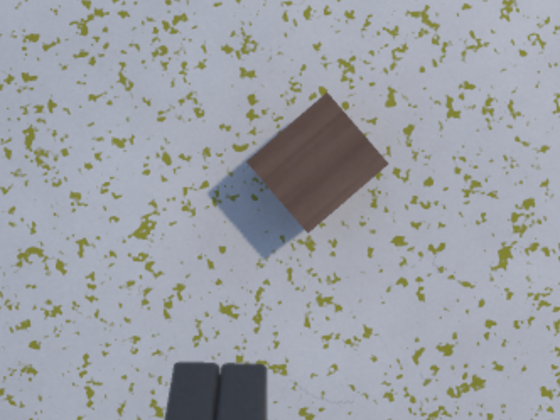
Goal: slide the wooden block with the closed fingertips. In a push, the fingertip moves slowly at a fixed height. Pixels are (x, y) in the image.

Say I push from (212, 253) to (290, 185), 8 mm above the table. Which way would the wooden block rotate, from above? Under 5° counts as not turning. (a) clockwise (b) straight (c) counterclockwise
b
